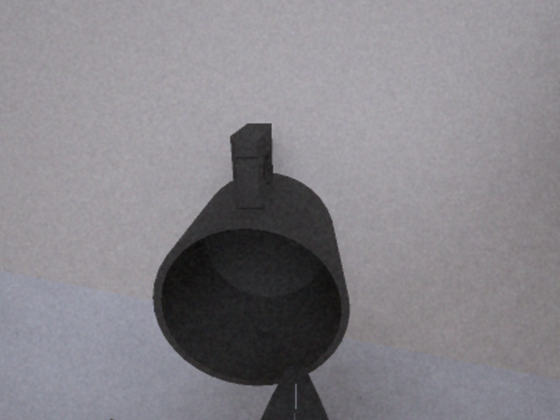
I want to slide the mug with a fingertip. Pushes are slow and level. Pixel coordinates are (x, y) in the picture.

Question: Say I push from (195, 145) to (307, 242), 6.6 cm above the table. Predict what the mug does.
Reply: It slides, and turns clockwise by about 35° (seen from above).
